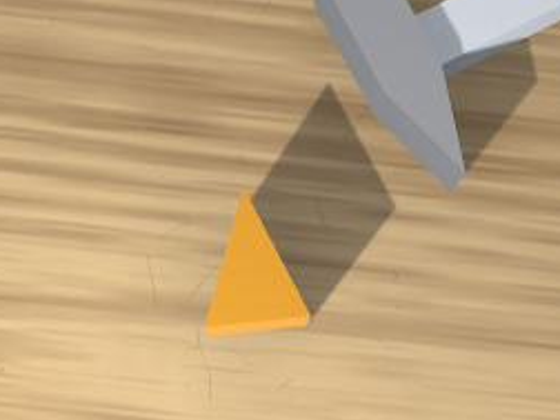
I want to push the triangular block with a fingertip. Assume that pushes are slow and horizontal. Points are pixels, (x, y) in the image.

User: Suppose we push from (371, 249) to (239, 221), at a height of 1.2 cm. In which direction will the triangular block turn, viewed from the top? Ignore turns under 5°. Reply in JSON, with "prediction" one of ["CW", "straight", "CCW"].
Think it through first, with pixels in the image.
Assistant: In the image, it goes mostly left.
The center of mass is at (253, 283).
The push's line passes above the center of mass.
Pushing left, above the center of mass, turns it counterclockwise.
Answer: {"prediction": "CCW"}
